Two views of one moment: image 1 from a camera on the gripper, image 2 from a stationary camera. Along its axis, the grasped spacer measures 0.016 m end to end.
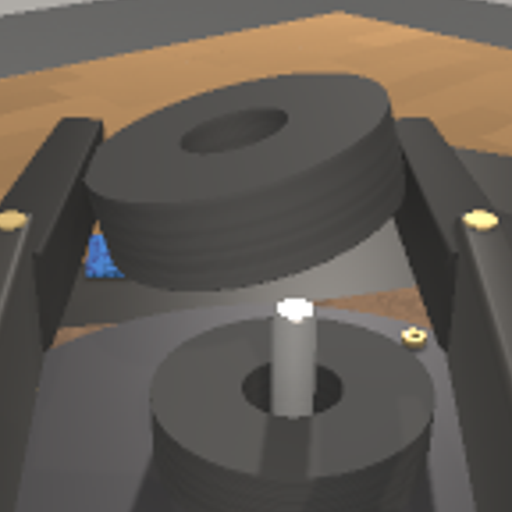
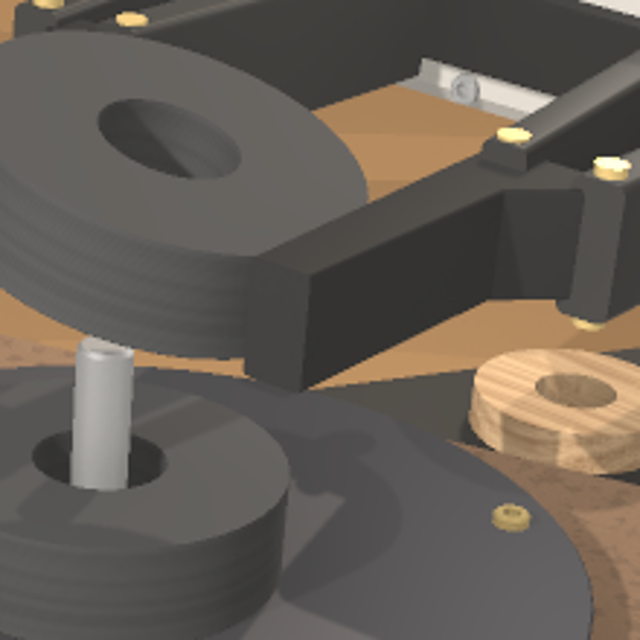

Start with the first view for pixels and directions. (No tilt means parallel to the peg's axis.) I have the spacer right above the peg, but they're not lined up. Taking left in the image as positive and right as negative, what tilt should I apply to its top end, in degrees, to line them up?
-14°
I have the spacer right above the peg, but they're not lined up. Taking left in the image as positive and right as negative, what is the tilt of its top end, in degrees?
14°
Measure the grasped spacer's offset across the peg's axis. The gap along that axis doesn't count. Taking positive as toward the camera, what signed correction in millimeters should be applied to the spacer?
+3 mm
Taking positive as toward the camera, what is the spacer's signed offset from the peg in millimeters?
-3 mm
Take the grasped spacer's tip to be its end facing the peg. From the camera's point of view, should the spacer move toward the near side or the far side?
Toward the near side.
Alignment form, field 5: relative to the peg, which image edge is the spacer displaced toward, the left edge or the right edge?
Left edge
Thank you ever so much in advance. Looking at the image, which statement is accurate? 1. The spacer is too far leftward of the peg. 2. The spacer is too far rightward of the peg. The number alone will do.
1
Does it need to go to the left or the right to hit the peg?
right
